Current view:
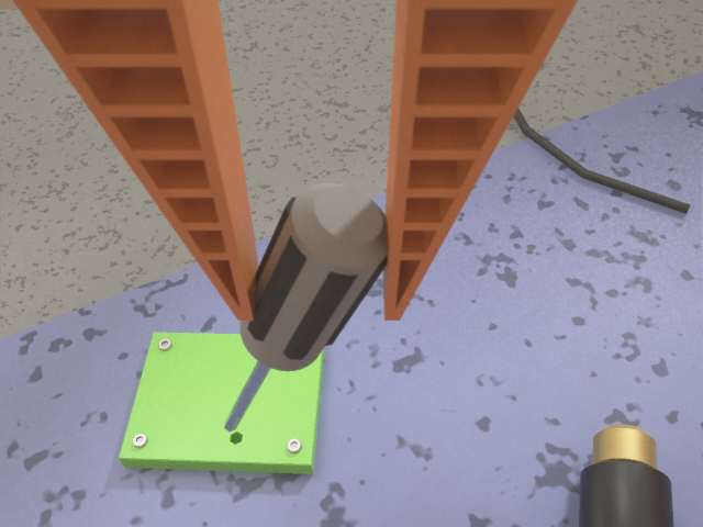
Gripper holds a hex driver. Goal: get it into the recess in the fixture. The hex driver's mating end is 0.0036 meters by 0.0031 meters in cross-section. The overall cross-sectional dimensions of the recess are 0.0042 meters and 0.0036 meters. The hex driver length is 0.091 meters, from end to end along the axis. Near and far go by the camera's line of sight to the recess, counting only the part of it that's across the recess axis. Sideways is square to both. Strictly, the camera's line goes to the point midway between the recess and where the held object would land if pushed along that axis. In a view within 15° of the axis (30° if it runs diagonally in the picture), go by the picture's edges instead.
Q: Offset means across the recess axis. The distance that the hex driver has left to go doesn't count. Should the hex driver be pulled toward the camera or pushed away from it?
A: pushed

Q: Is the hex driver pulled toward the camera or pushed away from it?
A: pulled

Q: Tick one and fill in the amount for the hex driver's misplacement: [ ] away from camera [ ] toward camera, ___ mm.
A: Toward camera, 8.8 mm

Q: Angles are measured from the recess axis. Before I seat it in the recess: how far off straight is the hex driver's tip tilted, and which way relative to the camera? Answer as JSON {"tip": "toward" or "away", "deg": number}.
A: {"tip": "away", "deg": 12}

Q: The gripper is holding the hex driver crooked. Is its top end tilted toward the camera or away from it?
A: toward

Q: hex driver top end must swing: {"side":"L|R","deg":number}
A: {"side":"L","deg":20}
